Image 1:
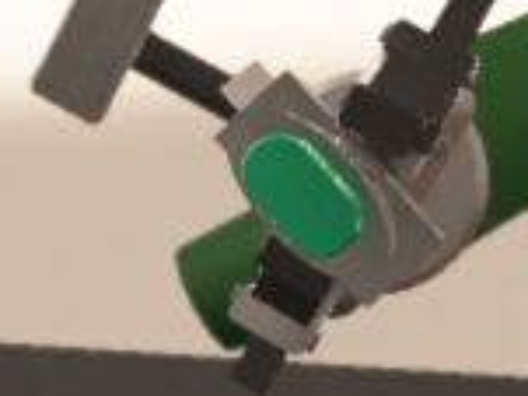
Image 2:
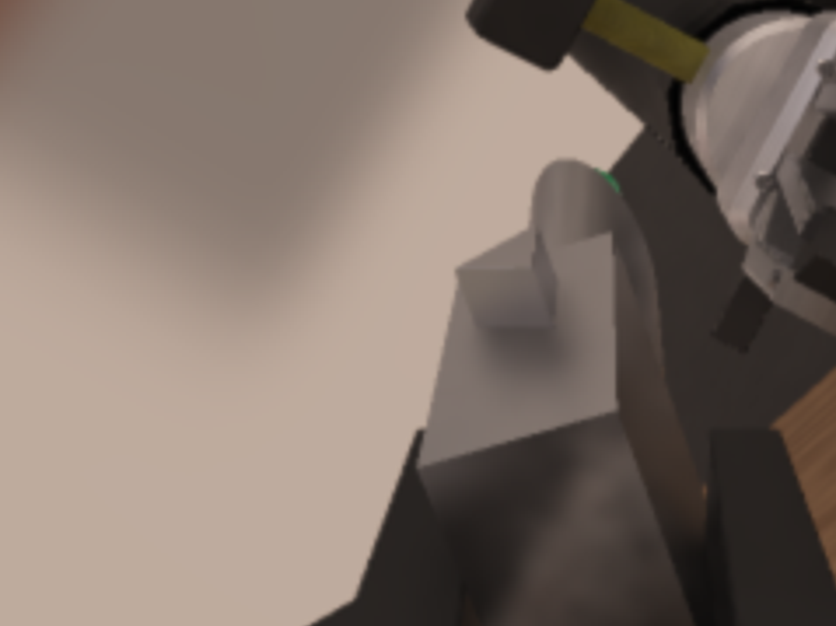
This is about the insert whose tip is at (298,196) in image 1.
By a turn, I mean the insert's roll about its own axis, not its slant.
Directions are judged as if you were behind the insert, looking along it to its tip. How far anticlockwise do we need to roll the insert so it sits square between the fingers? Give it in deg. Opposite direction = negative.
-18
